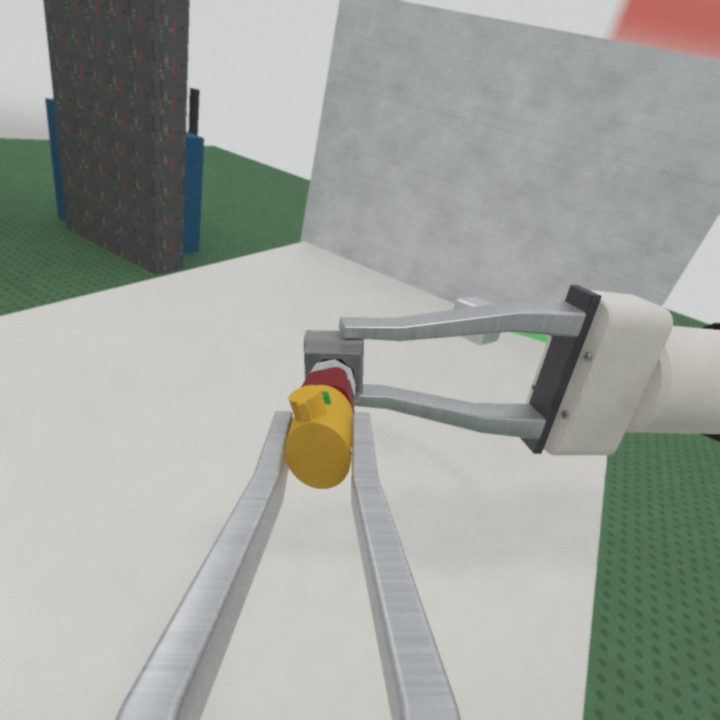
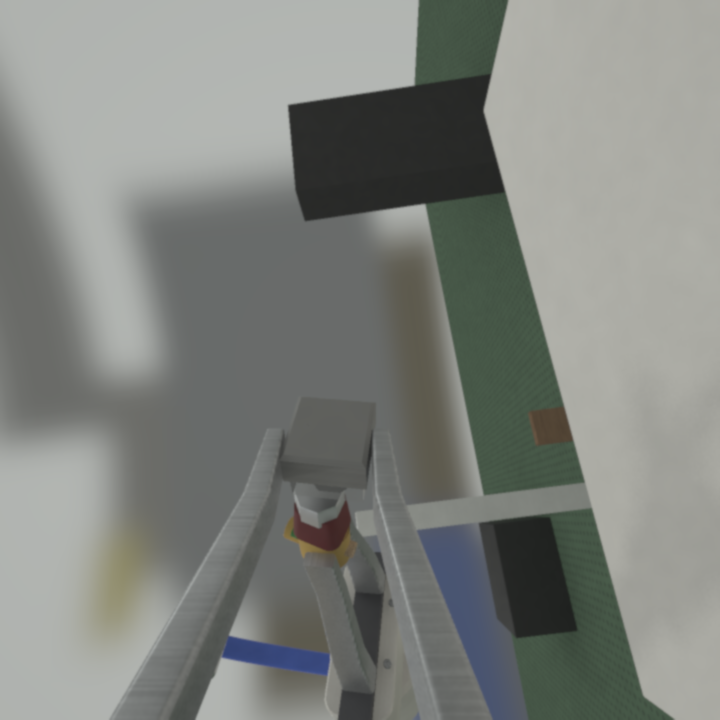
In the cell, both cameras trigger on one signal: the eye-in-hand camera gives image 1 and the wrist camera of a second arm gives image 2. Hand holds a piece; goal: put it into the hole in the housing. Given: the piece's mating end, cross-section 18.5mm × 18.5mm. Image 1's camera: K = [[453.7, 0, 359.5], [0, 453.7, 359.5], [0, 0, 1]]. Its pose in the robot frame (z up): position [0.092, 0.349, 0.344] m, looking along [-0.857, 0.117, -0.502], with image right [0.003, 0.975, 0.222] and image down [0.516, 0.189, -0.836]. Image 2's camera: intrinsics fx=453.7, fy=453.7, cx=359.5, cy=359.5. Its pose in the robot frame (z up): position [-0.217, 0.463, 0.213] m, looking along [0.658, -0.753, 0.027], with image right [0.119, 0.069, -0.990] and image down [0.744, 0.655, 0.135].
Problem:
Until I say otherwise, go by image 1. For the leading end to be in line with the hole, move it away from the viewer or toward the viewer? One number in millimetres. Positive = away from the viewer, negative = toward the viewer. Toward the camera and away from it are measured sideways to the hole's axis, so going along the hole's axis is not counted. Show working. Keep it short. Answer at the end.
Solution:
Image 1: leading end at (331, 380), hole at (332, 378)
Image 2: leading end at (318, 490), hole at (334, 468)
Let g be the gap along the axis, d the offset away from image 1's camera, and s the offset to the right in image 1
s ≈ -0.4 mm
In image 1 it looks 0.9 mm out along the axis: 0.47 g + 0.88 d = 0.9
In image 2 it looks -6.9 mm across the axis (right is positive): 0.99 d - 0.16 s = -6.9
Solving: g = 15.1 mm, d = -7.0 mm
Final answer: 7.0
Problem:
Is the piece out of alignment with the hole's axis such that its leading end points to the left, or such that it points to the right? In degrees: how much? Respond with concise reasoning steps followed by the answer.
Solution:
Leading end at (331, 380)
50 mm back along its center line: (318, 451)
If it were straight, that would be at (322, 455)
The difference has a component of 4.4 px to the left
At about 3.2 px/mm, that's 4.4 / 3.2 = 1.4 mm
Its back end leans asin(1.4 / 50) = 2° that way, so its leading end points to the right
Final answer: 2° right
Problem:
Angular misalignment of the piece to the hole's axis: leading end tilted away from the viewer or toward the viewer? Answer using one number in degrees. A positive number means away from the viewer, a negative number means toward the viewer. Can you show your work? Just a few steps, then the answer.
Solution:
Leading end at (331, 380)
50 mm back along its center line: (318, 451)
If it were straight, that would be at (322, 455)
The difference has a component of 4.2 px toward the viewer
At about 2.59 px/mm, that's 4.2 / 2.59 = 1.6 mm
Its back end leans asin(1.6 / 50) = 2° that way, so its leading end points away from the viewer
Final answer: 2
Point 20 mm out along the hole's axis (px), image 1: (330, 401)
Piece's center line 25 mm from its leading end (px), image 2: (322, 520)
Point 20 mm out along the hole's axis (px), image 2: (337, 498)
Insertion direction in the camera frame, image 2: [-0.03, -0.74, -0.67]
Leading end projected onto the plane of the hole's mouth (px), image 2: (315, 467)
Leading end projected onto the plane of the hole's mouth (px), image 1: (333, 364)
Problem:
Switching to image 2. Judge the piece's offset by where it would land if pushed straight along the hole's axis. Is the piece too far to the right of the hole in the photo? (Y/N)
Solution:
N
